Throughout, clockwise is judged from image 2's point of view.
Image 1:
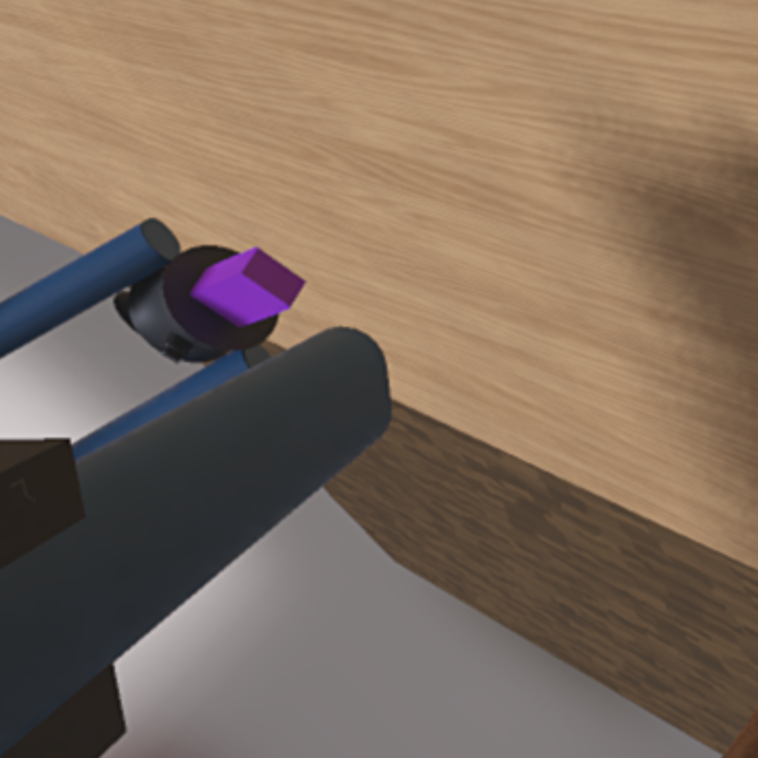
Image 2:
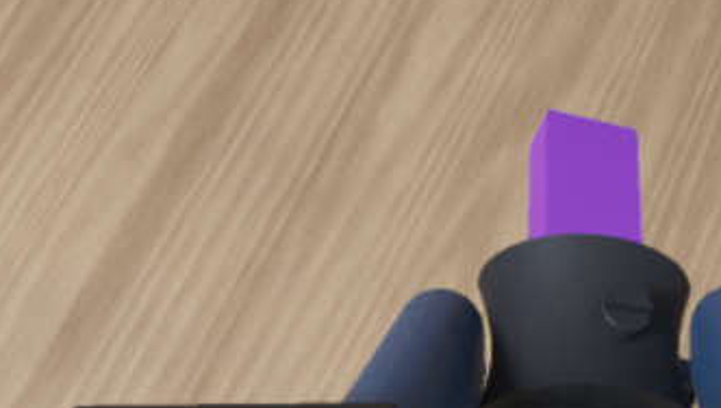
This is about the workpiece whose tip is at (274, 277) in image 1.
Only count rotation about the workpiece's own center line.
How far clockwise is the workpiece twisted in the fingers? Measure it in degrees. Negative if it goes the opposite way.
+20.4
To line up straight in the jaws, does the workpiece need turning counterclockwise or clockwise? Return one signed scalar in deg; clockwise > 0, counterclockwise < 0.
-20.4
